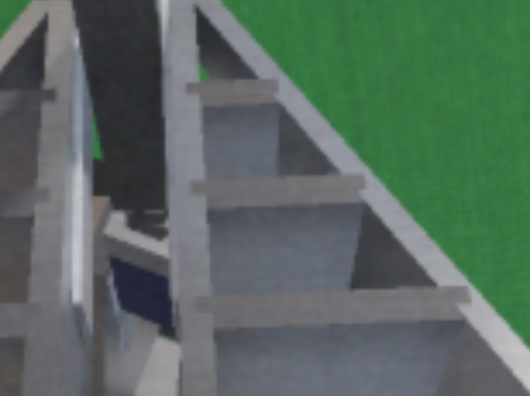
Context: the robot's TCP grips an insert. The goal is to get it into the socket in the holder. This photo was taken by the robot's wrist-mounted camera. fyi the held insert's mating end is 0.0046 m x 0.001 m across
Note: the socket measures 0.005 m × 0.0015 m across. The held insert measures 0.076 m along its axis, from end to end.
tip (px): (147, 220)
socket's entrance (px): (146, 227)
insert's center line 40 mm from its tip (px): (117, 17)
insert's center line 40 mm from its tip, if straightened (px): (117, 17)
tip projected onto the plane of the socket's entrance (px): (150, 237)
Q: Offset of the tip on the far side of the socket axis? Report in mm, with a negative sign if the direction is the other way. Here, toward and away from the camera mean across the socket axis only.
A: -1
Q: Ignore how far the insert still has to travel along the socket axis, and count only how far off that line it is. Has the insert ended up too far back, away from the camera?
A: No
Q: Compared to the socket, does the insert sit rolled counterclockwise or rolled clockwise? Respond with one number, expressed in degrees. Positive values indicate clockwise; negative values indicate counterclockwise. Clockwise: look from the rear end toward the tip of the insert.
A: -23
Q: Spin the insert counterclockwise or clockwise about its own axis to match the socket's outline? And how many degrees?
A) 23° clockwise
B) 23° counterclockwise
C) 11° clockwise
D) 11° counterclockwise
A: A
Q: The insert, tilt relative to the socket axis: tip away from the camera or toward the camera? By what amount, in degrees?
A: 0°
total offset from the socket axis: 1 mm
